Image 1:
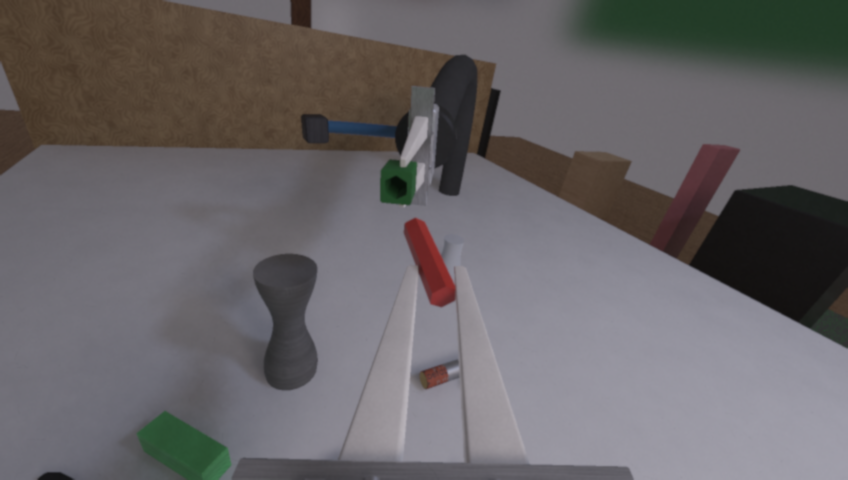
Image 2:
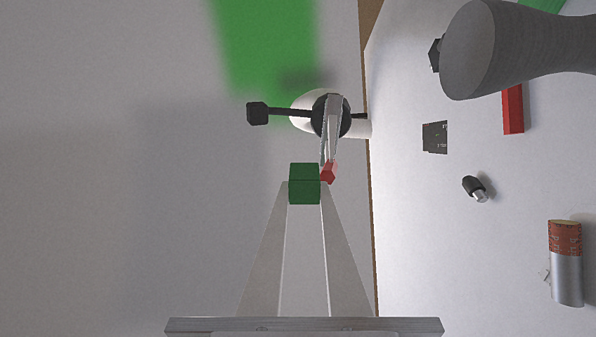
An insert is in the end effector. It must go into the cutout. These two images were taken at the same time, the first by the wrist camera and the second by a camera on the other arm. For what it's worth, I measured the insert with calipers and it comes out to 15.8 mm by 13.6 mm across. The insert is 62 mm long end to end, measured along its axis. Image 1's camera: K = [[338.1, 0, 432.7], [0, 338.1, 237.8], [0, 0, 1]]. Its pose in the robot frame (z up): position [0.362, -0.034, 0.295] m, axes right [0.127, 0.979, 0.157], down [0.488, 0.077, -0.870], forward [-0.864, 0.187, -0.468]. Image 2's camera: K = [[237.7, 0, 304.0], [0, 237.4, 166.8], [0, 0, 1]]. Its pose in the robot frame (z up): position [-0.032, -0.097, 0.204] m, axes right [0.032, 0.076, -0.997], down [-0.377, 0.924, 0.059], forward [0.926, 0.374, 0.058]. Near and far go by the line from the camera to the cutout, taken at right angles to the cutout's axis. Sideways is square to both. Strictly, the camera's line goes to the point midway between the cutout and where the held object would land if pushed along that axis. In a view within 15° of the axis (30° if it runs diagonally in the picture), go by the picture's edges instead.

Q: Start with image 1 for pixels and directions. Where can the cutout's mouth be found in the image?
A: (395, 187)
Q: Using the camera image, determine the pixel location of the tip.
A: (414, 227)
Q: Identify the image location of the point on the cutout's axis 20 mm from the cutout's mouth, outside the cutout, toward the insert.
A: (390, 198)
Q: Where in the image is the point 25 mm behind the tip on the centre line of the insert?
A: (424, 251)
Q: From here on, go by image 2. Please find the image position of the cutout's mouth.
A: (304, 173)
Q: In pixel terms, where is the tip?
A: (326, 177)
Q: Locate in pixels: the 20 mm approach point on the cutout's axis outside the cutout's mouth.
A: (304, 160)
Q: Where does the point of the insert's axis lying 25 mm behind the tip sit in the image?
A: (328, 171)
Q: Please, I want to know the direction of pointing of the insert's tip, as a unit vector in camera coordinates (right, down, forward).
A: [-0.17, 0.20, -0.96]
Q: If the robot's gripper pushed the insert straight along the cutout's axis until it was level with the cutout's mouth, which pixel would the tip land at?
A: (328, 187)
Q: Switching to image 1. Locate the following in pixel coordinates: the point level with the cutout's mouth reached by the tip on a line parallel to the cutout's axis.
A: (416, 218)
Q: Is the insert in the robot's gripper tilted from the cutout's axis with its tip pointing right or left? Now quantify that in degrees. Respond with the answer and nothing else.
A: 24.0° left
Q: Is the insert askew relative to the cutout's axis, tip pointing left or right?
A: Left
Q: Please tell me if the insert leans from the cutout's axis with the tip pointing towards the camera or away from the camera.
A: Towards
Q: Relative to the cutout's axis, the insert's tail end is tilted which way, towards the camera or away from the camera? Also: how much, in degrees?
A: 2.8° away
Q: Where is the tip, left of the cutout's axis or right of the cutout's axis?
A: Right
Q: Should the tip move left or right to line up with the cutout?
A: Left
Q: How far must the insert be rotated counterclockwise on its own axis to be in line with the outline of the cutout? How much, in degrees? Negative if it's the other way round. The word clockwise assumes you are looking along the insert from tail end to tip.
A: 1.7
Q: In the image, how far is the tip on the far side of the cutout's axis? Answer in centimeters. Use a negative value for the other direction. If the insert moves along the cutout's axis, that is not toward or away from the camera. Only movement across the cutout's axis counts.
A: 1.48
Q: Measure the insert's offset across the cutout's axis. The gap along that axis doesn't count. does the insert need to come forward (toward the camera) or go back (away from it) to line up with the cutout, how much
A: forward, 14.8 mm
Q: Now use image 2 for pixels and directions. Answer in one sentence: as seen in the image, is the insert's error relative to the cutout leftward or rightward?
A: Its error is rightward.
